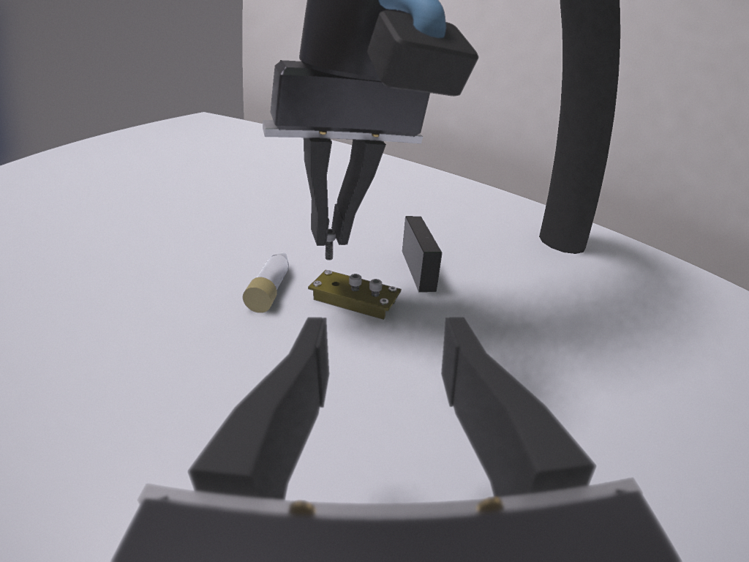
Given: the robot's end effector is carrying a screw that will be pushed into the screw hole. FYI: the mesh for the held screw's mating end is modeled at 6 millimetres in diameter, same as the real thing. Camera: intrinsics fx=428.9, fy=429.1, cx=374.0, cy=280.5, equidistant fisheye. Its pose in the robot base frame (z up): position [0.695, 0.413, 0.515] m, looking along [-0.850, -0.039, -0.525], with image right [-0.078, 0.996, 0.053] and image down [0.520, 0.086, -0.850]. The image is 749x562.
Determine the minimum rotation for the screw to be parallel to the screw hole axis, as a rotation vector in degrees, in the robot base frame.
[1, -7, 0]
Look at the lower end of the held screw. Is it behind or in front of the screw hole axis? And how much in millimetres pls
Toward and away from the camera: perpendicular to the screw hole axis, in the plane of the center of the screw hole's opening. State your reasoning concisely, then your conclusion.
Tip at x=329, y=258, screw hole at x=335, y=283
Gap along the axis ≈ 21.7 mm
Pushed straight in, it lands at x=329, y=282
Its miss has a component of 1.4 px away from the viewer
Scale that way ≈ 0.68 px/mm
Offset = 1.4 / 0.68 = 2.1 mm
Final answer: 2.1 mm behind
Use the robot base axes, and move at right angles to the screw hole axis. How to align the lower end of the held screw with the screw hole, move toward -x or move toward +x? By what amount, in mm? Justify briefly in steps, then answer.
Move to the right ≈ 5.1 mm, along [-0.16, 0.99, 0.00]
Move away from the viewer ≈ -2.1 mm, along [-0.99, -0.16, 0.00]
x: 5.1 × -0.16 + -2.1 × -0.99 = 1.3 mm
Final answer: 1.3 mm +x
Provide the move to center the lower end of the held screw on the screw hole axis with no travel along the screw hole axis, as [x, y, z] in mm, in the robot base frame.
[1.3, 5.4, 0.0]
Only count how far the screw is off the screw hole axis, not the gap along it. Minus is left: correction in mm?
5.1 mm
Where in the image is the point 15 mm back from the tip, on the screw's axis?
x=329, y=241
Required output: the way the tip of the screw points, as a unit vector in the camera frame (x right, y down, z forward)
[-0.07, 0.78, 0.62]
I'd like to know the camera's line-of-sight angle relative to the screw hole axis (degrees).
58
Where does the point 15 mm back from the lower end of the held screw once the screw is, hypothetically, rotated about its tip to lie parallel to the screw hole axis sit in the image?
x=329, y=240
